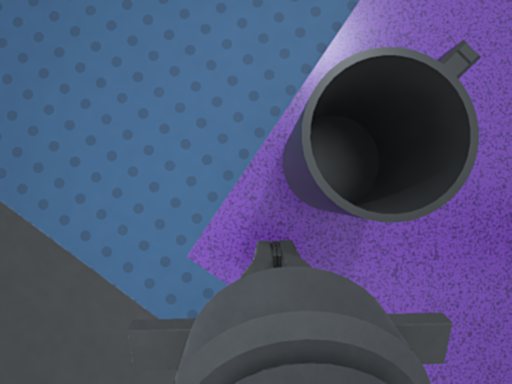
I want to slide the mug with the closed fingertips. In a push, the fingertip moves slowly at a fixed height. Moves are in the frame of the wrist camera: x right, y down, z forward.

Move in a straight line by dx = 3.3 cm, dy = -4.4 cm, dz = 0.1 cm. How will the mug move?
It slides along with almost no turn.

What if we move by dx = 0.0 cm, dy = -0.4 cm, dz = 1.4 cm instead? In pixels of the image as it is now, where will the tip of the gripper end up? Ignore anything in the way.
(273, 243)

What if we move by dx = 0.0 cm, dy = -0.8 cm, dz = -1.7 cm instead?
(277, 247)
